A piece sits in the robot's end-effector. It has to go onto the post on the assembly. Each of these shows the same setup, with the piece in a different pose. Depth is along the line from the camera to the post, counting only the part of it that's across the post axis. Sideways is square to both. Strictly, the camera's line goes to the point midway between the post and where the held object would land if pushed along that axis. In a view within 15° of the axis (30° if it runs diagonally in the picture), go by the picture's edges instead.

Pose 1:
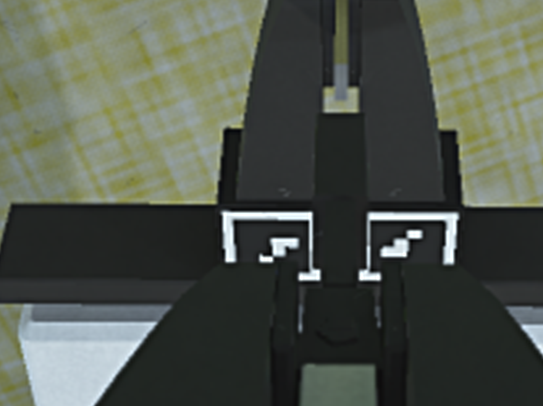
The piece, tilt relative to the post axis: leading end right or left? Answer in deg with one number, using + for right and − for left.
0

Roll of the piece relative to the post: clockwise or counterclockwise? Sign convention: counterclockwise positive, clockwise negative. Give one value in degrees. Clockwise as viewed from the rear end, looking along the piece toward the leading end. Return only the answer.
0

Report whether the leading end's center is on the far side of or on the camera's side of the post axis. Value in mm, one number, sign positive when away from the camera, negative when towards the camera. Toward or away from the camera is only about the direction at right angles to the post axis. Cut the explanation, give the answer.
0

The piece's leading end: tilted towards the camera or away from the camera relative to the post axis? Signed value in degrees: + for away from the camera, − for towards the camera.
0
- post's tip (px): (341, 82)

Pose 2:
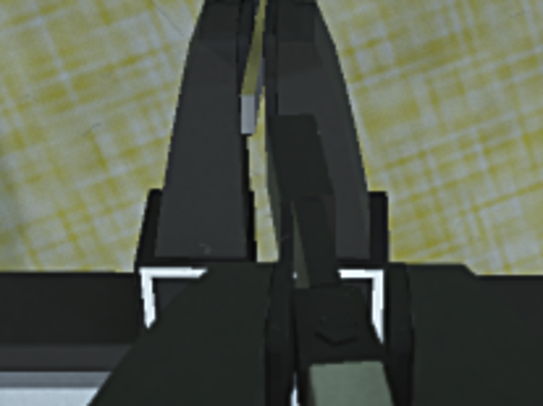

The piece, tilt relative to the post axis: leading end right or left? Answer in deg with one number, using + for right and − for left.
-8

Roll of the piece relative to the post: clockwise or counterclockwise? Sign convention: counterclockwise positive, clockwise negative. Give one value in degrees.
0

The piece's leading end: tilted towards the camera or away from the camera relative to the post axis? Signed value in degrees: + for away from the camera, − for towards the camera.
-5
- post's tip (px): (247, 114)

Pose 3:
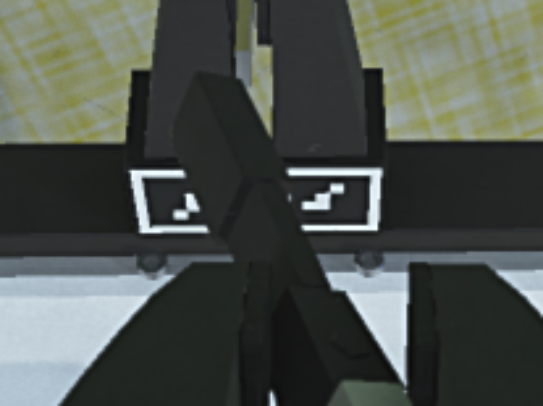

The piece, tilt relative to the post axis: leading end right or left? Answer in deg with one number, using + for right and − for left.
-18

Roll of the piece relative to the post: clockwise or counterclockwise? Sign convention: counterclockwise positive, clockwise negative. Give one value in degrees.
-24
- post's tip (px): (243, 69)

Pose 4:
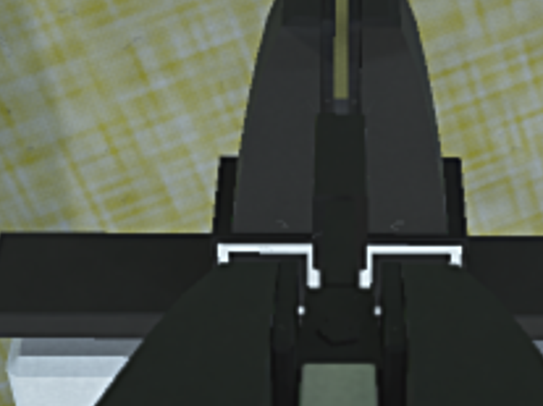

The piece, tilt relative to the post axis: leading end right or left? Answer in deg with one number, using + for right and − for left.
0

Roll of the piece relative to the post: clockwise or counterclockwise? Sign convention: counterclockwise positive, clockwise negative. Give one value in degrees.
0

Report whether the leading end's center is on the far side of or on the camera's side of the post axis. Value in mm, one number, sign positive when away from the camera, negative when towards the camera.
0

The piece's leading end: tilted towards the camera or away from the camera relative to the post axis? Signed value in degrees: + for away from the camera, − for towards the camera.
0
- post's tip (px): (340, 116)

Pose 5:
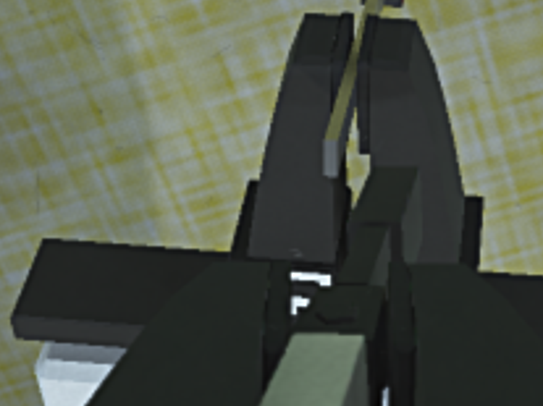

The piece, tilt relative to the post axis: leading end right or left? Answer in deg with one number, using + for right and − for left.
4

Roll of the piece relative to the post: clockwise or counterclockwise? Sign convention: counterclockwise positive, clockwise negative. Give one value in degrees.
6

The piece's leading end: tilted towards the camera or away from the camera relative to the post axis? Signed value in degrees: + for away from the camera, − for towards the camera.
11
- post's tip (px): (330, 158)

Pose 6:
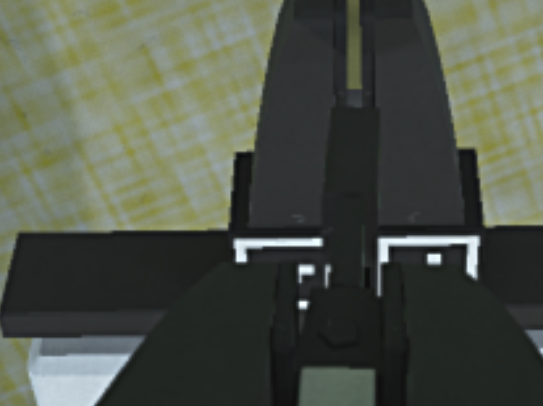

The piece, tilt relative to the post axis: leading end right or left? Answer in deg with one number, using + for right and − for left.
2

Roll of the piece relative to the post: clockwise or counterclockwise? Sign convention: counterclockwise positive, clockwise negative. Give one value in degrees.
-1

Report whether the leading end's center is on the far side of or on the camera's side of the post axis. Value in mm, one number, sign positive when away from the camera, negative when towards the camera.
0

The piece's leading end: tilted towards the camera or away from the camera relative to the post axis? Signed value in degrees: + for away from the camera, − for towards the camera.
-1
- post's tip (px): (354, 107)

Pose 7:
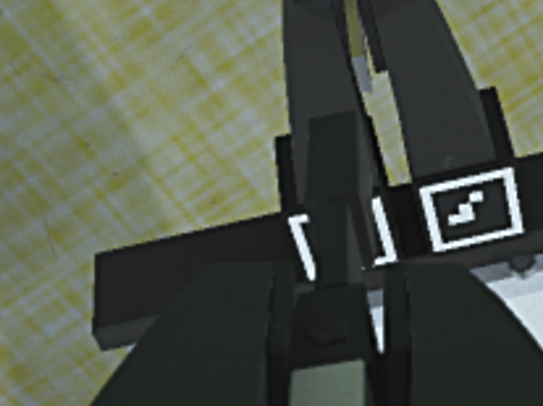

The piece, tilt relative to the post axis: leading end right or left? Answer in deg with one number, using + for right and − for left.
3

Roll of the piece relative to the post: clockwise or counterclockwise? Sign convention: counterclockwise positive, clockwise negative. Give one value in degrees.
-2

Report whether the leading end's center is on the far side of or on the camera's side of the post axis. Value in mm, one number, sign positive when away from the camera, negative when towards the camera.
-2

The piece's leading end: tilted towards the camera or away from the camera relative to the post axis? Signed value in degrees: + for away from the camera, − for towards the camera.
1
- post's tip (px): (362, 74)

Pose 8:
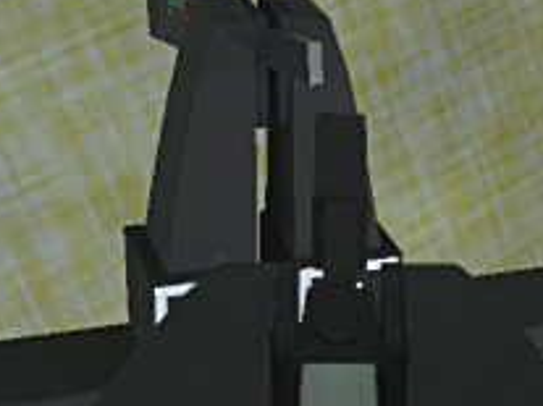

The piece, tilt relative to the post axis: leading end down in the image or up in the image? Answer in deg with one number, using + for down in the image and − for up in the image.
-24

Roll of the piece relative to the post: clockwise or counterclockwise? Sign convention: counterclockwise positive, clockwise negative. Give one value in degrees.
0

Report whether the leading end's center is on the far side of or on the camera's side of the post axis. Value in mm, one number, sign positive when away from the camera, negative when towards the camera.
3

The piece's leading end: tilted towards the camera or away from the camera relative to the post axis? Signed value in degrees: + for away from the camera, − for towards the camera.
8
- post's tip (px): (315, 63)
